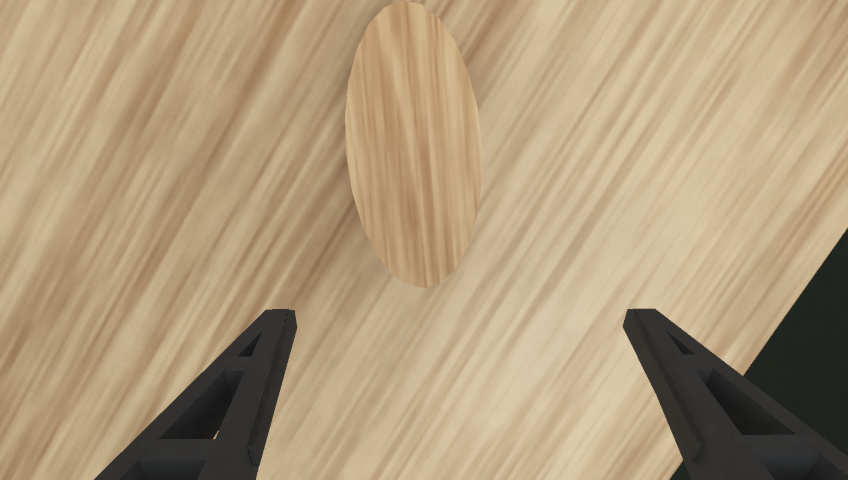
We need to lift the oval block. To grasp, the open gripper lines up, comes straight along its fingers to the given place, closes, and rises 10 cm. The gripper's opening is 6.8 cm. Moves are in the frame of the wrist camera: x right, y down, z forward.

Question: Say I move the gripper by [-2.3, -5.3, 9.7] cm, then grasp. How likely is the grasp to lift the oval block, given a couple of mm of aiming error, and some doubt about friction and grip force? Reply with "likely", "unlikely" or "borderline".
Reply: borderline
